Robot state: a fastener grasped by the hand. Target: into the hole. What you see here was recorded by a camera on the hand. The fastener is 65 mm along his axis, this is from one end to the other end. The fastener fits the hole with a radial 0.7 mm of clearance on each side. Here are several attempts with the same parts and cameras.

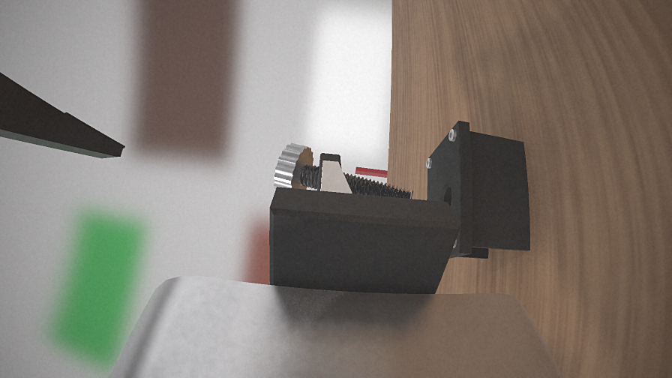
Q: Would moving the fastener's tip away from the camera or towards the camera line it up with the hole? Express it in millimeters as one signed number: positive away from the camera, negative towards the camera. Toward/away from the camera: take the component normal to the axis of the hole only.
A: -0.5

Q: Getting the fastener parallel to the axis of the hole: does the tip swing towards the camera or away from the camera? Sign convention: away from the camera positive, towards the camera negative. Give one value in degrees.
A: +13

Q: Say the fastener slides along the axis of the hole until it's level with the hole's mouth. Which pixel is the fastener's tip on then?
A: (444, 205)

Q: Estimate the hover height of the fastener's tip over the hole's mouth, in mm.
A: 17.3

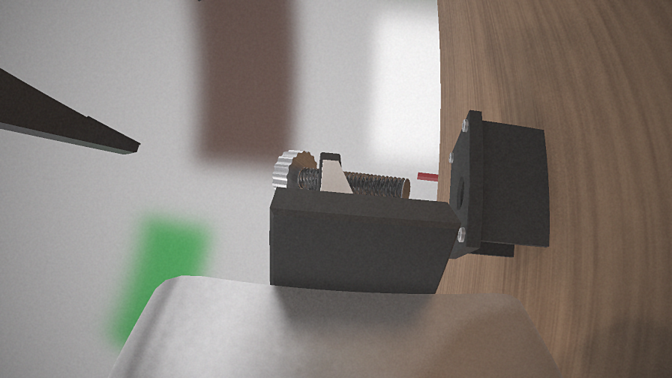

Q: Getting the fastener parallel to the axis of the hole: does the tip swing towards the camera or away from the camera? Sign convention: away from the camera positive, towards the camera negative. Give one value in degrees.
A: +17

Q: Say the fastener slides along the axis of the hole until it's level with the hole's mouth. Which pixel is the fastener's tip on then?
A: (463, 197)

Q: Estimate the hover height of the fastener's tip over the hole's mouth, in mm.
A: 25.6

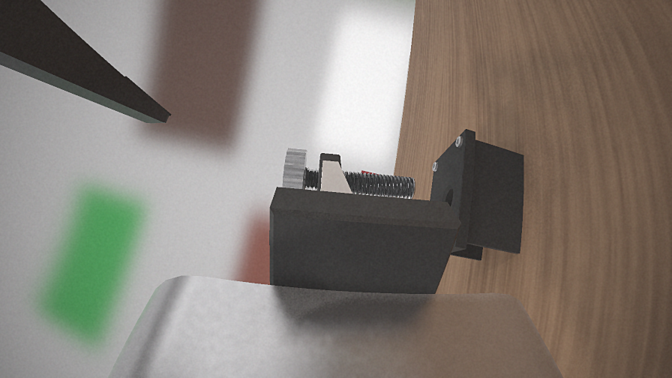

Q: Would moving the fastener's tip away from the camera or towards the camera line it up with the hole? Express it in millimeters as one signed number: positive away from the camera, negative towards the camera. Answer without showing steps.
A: +0.7

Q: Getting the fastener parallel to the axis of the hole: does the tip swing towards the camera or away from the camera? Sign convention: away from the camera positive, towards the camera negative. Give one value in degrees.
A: -4

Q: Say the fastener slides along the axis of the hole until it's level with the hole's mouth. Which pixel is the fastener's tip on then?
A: (448, 197)

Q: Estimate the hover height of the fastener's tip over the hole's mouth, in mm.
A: 20.4

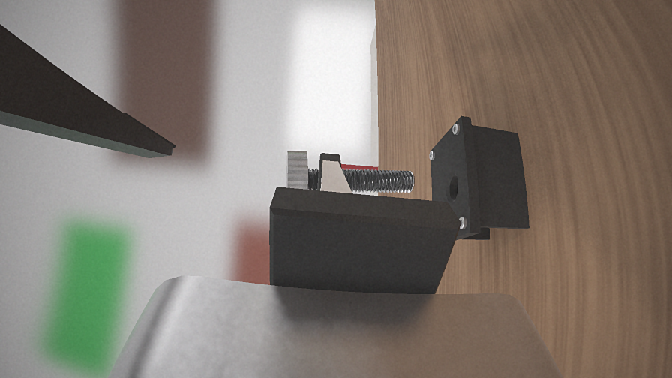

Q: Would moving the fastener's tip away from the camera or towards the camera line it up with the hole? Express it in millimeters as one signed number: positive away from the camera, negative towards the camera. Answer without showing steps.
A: -2.8

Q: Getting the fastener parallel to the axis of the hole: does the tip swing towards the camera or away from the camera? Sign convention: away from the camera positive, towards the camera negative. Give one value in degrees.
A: -7

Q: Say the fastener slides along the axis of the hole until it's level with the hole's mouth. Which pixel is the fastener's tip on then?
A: (450, 185)

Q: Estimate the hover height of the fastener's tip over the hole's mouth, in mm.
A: 23.2

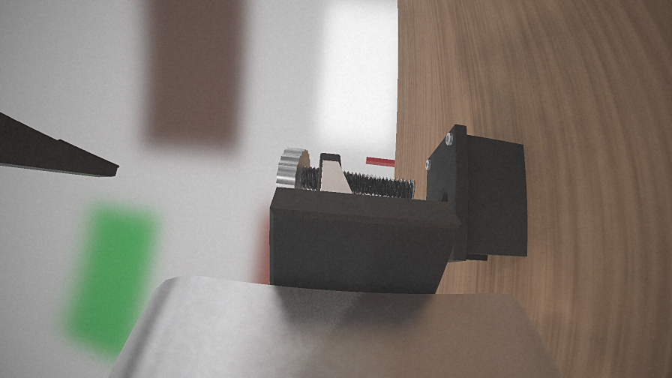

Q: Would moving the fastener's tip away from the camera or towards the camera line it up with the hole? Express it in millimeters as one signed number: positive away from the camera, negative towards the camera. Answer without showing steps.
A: -4.0

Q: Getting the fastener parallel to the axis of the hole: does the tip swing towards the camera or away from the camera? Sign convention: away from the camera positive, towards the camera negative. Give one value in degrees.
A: +7

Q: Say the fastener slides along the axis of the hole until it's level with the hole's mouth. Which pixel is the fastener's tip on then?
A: (440, 194)

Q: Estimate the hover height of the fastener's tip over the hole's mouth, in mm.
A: 14.1

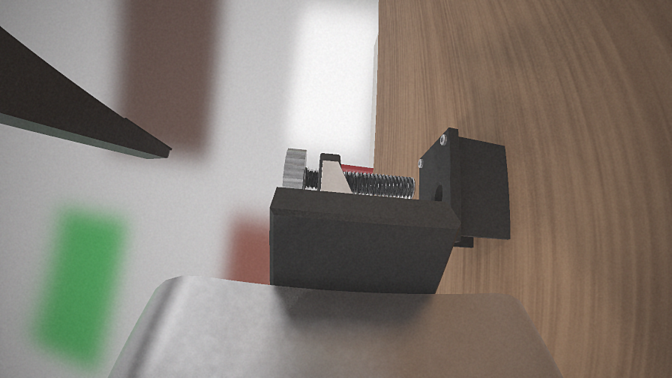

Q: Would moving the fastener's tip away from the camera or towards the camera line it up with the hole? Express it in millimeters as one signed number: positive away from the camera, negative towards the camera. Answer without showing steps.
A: +9.9

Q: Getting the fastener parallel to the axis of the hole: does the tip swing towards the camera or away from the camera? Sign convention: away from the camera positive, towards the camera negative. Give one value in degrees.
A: 0

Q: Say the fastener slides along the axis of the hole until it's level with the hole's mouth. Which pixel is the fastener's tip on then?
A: (444, 192)

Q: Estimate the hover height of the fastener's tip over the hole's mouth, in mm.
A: 18.2

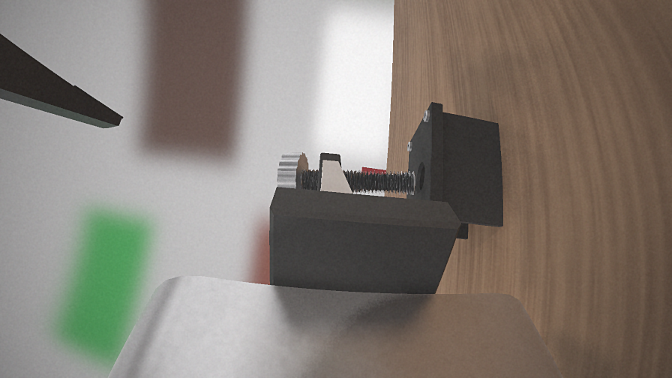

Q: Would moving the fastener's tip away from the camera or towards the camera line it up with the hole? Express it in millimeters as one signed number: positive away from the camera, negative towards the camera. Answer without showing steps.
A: +5.8

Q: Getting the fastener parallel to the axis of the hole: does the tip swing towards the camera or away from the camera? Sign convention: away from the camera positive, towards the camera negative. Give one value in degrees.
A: +7

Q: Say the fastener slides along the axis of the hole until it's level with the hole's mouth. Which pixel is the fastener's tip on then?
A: (422, 184)

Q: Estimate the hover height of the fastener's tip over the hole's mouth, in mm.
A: 4.0

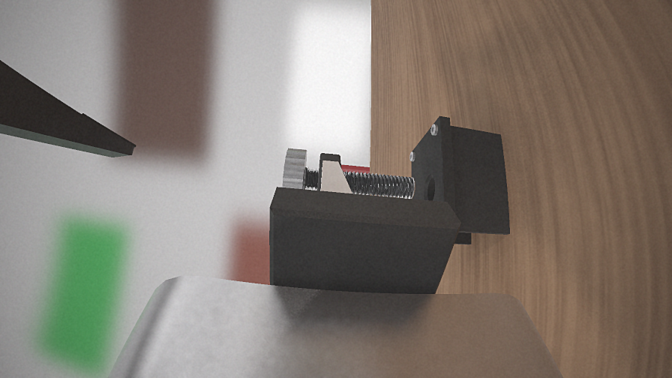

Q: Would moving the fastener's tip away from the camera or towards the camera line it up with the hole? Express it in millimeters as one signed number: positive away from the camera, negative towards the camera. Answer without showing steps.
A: 0.0

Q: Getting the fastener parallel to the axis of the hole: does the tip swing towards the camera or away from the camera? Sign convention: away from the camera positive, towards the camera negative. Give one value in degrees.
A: 0

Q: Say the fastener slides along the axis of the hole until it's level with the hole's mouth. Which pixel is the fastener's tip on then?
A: (429, 190)

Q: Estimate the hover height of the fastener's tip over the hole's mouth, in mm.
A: 9.5
